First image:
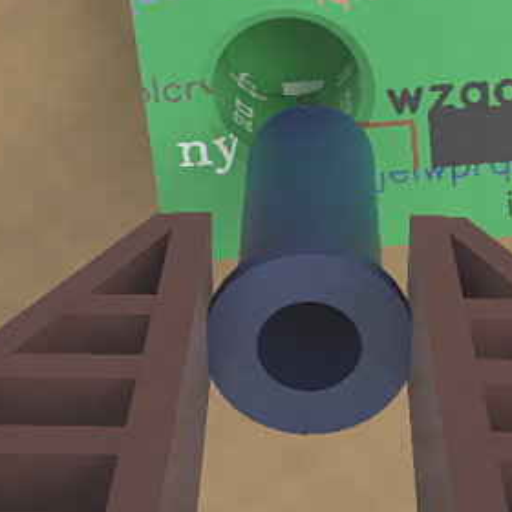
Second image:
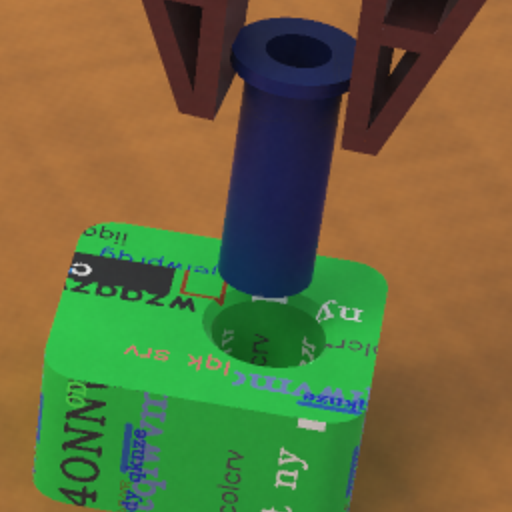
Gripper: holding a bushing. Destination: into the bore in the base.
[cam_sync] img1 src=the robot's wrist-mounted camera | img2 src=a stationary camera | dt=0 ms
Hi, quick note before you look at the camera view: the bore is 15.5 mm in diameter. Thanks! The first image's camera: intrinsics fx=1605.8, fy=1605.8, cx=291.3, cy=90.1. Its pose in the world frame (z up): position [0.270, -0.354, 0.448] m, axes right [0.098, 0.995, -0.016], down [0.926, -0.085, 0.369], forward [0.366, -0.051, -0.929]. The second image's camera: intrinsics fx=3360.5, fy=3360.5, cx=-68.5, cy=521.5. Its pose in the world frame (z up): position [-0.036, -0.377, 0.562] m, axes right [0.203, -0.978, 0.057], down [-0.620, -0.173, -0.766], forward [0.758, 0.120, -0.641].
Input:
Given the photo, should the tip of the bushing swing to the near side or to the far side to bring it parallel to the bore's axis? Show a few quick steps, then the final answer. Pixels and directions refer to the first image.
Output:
Tip at (311, 162)
30 mm back along its center line: (309, 321)
If it were straight, that would be at (309, 310)
The difference has a component of 11.4 px to the far side
At about 10.49 px/mm, that's 11.4 / 10.49 = 1.1 mm
Its rear end leans asin(1.1 / 30) = 2° that way, so its tip points to the near side
Final answer: Far side

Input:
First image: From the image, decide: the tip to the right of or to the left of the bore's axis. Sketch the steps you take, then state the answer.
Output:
Tip at (311, 162), bore at (286, 93)
Gap along the axis ≈ 4.6 mm
Pushed straight in, it lands at (311, 144)
Its miss has a component of 26.0 px right
Scale that way ≈ 9.72 px/mm
Offset = 26.0 / 9.72 = 2.7 mm
Final answer: Right

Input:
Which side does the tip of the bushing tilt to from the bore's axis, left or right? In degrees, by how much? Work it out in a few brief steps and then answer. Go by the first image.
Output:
Tip at (311, 162)
30 mm back along its center line: (309, 321)
If it were straight, that would be at (309, 310)
The difference has a component of 0.5 px right
At about 11.96 px/mm, that's 0.5 / 11.96 = 0.0 mm
Its rear end leans asin(0.0 / 30) = 0° that way
Final answer: 0°

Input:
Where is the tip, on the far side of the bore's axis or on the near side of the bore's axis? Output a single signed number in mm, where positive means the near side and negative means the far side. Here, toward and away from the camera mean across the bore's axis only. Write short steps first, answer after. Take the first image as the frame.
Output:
The first image: tip at (311, 162), bore at (286, 93)
The second image: tip at (265, 271), bore at (269, 326)
Let g be the gap along the axis, d the offset away from the first image's camera, and s the offset to the right in the first image
s ≈ 2.7 mm
In the first image it looks 6.9 mm out along the axis: 0.37 g + 0.93 d - 0.02 s = 6.9
In the second image it looks 7.3 mm out along the axis: 0.81 g + 0.58 d + 0.1 s = 7.3
Solving: g = 4.6 mm, d = 5.6 mm
Final answer: -5.6
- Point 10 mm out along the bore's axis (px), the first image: (284, 131)
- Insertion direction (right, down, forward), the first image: [0.02, -0.37, 0.93]
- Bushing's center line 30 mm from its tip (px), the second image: (294, 77)
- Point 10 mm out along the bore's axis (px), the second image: (278, 265)
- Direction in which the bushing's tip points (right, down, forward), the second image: [-0.07, 0.79, 0.61]
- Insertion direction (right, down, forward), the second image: [-0.06, 0.77, 0.64]
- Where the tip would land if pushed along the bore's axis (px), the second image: (261, 299)
